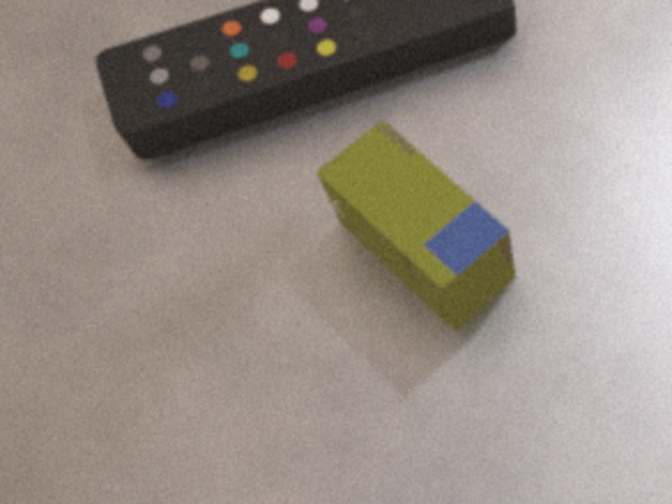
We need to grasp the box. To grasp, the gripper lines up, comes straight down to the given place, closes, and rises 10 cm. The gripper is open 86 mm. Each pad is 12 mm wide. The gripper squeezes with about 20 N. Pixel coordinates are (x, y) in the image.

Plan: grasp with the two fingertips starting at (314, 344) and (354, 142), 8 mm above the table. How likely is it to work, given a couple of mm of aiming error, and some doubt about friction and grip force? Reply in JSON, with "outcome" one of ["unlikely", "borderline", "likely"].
{"outcome": "unlikely"}
